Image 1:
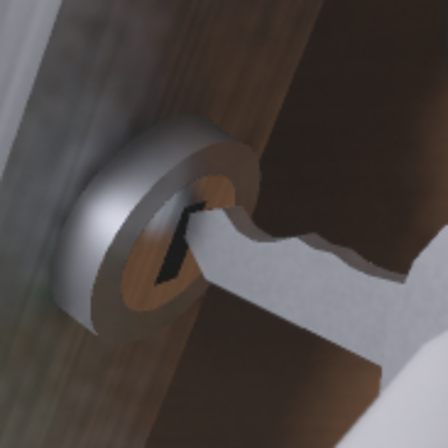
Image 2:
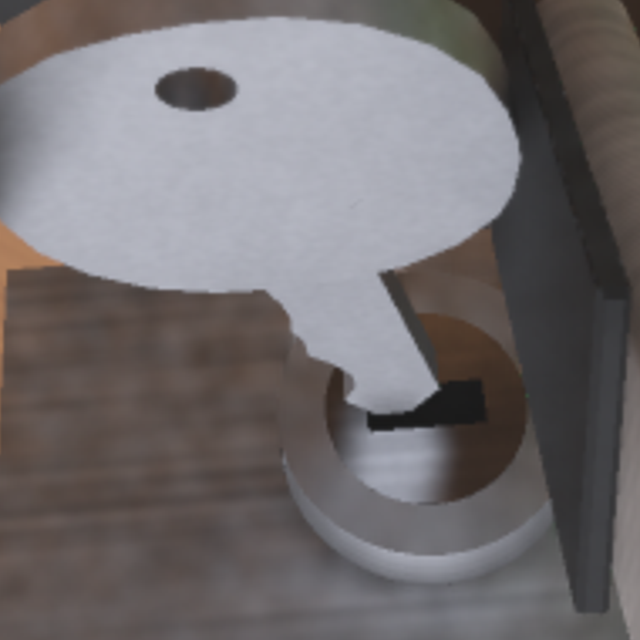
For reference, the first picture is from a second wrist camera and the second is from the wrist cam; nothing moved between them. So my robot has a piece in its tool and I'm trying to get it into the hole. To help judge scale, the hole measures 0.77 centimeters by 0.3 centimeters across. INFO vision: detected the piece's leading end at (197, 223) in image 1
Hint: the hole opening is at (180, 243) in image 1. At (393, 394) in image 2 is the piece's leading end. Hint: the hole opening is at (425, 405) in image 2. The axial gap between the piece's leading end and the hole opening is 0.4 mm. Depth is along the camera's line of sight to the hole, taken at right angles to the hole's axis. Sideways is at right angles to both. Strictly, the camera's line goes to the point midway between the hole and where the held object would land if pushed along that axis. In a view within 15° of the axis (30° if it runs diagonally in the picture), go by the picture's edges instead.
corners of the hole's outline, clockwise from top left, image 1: (183, 207), (207, 200), (176, 277), (153, 286)
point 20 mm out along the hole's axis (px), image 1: (368, 374)
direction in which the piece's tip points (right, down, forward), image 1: [-0.85, -0.31, 0.43]
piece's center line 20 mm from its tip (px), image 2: (316, 263)
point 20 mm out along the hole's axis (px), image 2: (417, 245)
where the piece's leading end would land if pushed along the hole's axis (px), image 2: (393, 397)
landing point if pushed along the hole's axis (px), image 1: (193, 220)
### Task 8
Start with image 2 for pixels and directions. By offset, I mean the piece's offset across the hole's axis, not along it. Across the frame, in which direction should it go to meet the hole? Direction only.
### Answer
right
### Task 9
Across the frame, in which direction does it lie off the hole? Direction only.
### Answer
left
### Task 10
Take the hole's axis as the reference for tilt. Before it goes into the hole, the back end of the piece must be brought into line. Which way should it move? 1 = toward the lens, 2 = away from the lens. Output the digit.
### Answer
2
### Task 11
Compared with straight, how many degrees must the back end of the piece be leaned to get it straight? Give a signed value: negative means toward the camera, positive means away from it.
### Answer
+4°
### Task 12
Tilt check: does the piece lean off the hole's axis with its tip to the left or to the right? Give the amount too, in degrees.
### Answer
11° right
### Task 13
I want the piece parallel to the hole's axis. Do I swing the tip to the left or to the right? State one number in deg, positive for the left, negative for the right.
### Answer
11
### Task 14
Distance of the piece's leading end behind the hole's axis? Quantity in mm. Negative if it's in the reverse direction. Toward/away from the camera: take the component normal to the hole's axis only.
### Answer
1
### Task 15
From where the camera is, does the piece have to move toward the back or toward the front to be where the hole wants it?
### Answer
front
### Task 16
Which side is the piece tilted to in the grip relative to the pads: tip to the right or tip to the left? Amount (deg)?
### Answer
16° right
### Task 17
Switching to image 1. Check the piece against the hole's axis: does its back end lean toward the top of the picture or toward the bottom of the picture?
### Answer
up
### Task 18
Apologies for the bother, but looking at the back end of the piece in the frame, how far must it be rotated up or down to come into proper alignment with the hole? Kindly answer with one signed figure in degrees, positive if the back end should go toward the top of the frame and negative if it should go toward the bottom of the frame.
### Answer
-7°
